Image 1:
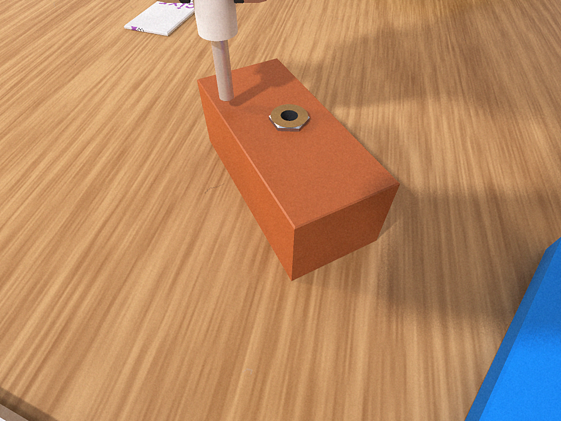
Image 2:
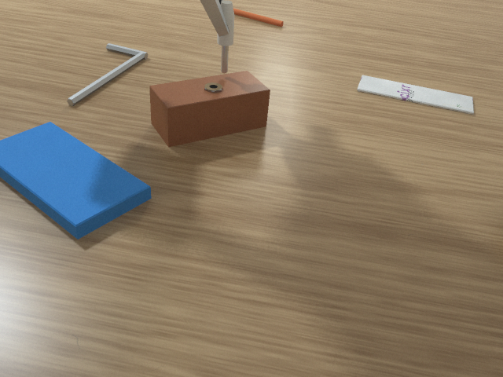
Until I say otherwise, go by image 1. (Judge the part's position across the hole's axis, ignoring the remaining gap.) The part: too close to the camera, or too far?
Too far
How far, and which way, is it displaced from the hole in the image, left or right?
17 mm left
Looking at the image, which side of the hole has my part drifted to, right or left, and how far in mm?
Left, 17 mm
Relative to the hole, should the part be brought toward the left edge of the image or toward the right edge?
It should be brought toward the right edge.
